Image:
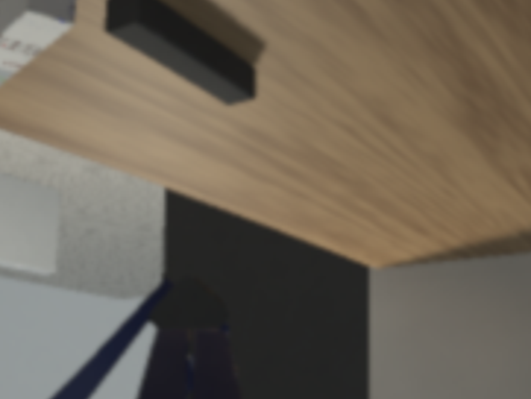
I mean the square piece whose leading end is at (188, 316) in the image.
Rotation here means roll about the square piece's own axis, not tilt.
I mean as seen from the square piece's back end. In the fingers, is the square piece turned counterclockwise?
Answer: Yes
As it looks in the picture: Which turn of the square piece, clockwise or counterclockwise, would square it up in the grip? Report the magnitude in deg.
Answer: Counterclockwise, 5 degrees
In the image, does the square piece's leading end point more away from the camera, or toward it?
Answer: Toward
